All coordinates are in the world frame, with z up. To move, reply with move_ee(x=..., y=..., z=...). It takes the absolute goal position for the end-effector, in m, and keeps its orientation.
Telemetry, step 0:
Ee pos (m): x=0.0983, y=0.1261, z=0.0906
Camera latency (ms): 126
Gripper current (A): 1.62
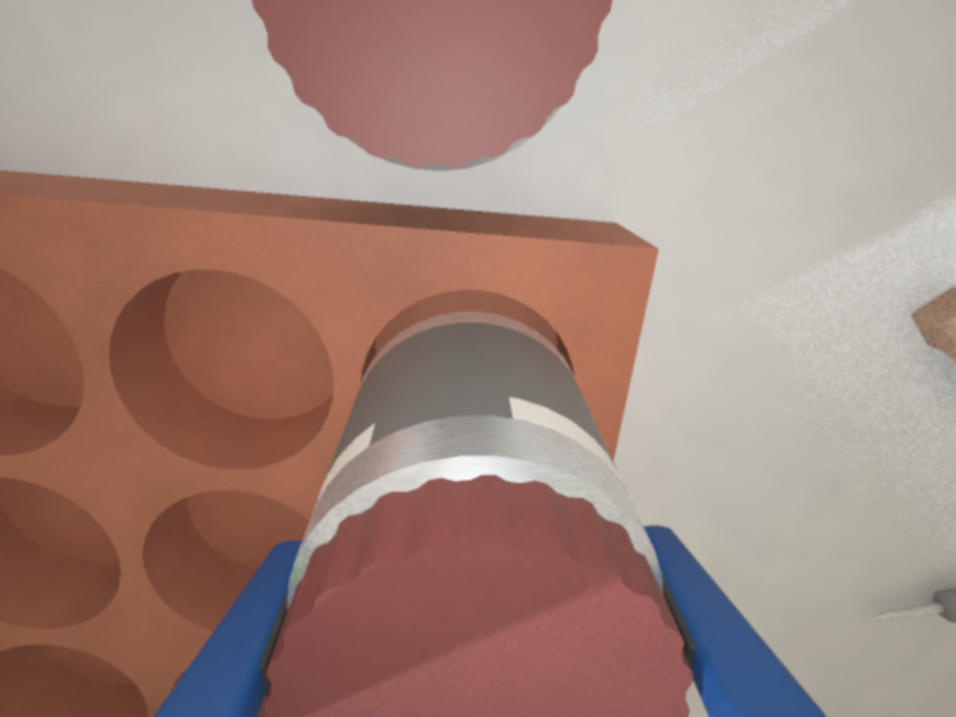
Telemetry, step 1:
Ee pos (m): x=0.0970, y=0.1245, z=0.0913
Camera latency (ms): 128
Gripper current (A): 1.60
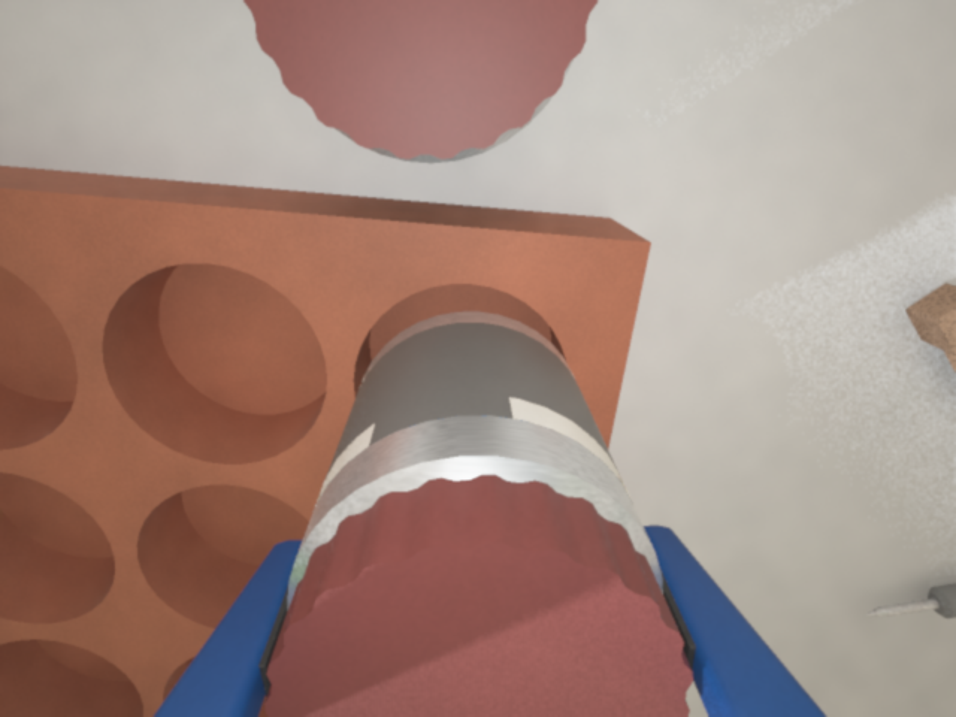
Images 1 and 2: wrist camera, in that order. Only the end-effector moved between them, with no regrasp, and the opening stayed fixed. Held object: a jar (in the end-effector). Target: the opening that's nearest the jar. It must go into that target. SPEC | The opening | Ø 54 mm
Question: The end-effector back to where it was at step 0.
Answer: move_ee(x=0.0983, y=0.1261, z=0.0906)
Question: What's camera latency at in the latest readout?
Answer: 128 ms
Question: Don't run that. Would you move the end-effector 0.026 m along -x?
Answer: move_ee(x=0.0710, y=0.1245, z=0.0913)
